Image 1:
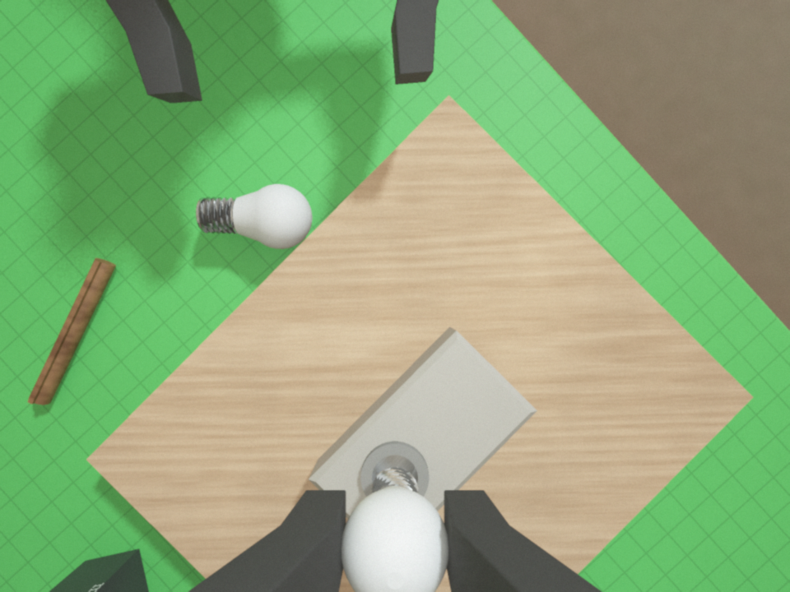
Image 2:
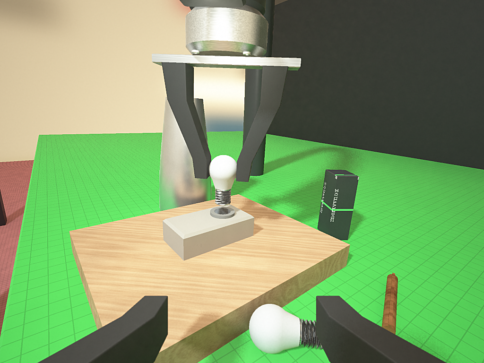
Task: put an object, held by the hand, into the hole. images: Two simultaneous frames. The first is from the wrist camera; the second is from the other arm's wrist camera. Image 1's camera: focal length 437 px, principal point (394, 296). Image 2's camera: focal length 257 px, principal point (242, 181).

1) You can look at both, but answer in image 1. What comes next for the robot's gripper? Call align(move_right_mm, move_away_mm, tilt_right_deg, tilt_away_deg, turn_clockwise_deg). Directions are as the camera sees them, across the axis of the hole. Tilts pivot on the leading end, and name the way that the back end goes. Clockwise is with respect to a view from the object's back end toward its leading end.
align(0.0, -0.1, 0, 0, 0)
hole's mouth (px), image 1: (394, 478)
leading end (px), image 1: (394, 489)
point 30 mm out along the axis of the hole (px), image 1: (394, 529)
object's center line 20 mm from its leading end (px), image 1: (394, 524)
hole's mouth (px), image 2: (222, 211)
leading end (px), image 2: (222, 202)
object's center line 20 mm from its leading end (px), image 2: (223, 180)
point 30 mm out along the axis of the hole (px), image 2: (223, 177)
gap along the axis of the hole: 7.6 mm
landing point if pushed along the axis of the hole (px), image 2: (222, 211)
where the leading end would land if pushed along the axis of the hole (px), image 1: (394, 478)
